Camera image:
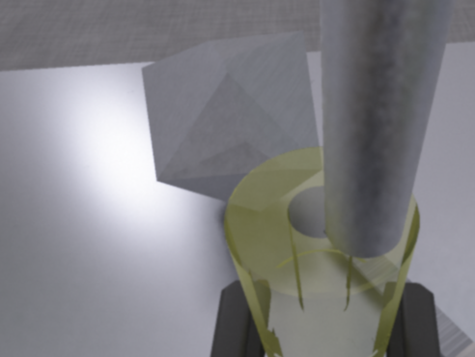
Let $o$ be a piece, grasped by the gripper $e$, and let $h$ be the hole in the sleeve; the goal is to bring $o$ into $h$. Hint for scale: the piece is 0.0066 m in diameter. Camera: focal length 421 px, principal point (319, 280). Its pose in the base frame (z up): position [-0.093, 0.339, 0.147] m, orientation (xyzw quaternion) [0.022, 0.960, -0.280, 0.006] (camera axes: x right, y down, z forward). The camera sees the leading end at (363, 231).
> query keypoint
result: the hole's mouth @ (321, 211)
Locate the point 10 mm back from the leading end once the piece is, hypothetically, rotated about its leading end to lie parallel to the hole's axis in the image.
(373, 135)
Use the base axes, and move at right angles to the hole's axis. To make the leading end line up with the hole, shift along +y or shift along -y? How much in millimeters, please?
5.3 mm -y
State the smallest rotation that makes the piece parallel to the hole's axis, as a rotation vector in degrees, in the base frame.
[0, 0, 0]
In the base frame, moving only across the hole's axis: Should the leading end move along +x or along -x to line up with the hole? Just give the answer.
+x
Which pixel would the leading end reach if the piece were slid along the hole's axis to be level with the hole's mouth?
(361, 253)
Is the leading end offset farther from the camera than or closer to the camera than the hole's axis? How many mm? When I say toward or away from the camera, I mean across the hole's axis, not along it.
5.0 mm closer
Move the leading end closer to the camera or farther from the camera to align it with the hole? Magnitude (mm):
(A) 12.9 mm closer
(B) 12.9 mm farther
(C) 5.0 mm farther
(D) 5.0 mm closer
C
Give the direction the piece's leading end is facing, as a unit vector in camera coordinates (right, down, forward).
[0.03, 0.52, 0.85]
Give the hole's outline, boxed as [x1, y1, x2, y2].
[287, 186, 355, 238]
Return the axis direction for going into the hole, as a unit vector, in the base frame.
[0.00, -0.01, -1.00]
